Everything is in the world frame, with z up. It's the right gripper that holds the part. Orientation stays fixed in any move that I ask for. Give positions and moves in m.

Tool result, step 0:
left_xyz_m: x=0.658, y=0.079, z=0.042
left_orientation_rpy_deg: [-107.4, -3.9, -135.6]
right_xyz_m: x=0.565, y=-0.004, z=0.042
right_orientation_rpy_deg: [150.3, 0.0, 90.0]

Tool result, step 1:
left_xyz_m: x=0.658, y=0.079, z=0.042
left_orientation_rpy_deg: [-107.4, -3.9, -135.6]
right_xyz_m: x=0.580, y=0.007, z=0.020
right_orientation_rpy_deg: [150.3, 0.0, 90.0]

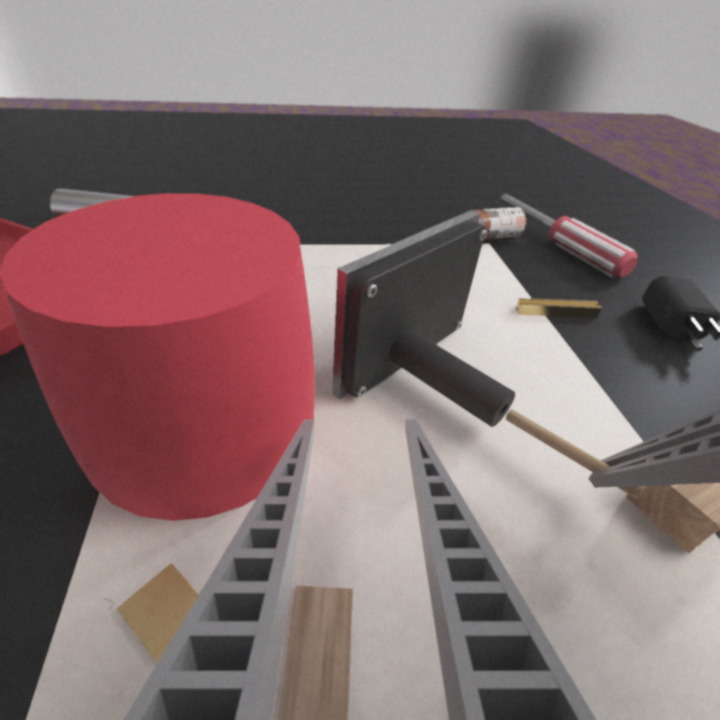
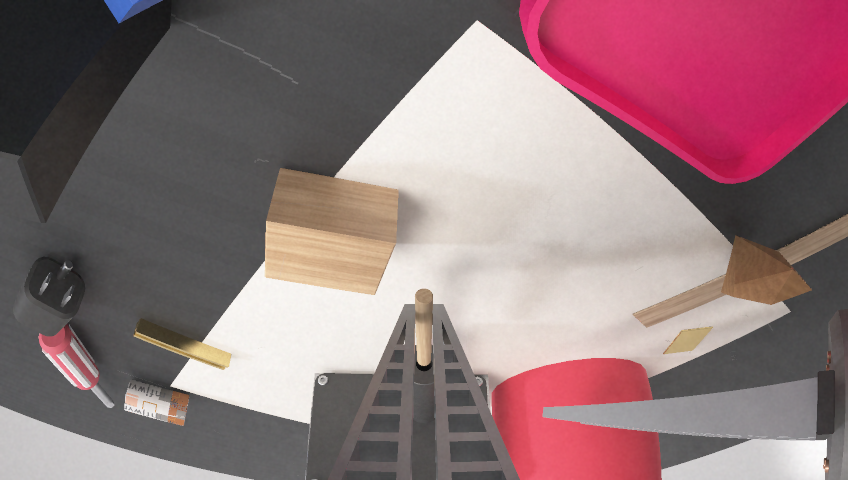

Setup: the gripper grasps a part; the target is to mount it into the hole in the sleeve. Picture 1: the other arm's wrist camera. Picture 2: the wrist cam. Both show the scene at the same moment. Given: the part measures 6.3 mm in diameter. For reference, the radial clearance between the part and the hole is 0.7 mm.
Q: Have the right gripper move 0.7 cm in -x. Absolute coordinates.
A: x=0.573, y=0.007, z=0.020
